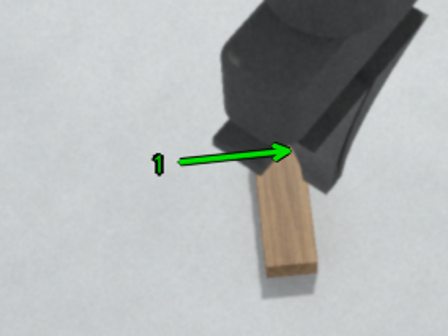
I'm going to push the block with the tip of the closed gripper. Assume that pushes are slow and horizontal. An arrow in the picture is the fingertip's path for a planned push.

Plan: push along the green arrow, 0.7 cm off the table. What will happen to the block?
It slides, and turns clockwise by about 30° (seen from above).
